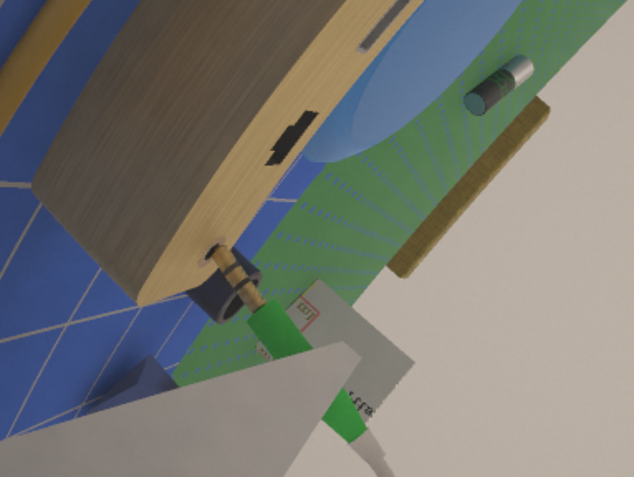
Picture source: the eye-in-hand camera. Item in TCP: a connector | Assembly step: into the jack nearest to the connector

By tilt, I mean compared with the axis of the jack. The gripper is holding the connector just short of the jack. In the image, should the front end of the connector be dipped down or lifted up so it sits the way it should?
down

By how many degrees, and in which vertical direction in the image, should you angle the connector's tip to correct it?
11° down

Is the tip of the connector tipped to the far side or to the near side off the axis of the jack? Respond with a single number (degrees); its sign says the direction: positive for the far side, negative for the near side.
-7

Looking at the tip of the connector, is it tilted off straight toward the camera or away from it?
Toward

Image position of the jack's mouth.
(211, 251)

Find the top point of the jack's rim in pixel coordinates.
(219, 243)

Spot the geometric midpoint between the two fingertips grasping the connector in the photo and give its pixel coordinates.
(329, 379)

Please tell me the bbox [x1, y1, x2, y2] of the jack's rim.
[204, 243, 219, 260]

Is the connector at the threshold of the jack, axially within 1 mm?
yes

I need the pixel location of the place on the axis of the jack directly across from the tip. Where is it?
(214, 253)

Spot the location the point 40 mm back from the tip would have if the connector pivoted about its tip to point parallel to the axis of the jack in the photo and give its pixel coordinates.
(378, 393)

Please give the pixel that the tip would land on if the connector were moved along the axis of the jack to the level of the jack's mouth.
(215, 246)

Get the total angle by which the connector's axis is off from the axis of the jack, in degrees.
13°
